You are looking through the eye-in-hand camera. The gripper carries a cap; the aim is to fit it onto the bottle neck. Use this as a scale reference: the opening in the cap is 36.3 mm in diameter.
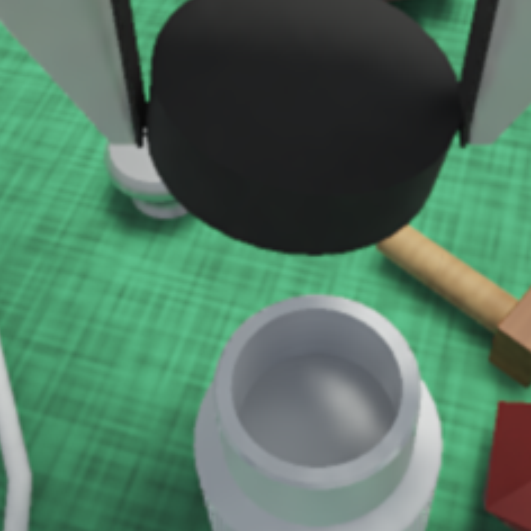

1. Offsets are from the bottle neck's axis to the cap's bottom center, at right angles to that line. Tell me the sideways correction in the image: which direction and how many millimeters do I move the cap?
Right, 2.5 mm

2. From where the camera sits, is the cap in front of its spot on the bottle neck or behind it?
behind

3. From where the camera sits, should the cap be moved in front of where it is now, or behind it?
in front

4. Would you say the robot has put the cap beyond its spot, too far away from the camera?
Yes

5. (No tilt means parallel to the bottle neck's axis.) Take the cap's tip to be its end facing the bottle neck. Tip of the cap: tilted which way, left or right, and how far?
11° to the left

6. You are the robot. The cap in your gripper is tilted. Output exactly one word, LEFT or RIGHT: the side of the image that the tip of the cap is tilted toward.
LEFT

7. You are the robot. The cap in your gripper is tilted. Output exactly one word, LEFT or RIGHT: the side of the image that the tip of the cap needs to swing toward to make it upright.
RIGHT

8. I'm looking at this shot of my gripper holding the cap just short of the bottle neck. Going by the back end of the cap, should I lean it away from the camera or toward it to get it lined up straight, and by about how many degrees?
Toward the camera, 3°

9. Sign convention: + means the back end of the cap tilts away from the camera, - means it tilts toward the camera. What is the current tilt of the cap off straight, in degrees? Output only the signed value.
+3

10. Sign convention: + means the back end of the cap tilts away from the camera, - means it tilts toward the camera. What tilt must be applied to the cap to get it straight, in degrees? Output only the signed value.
-3
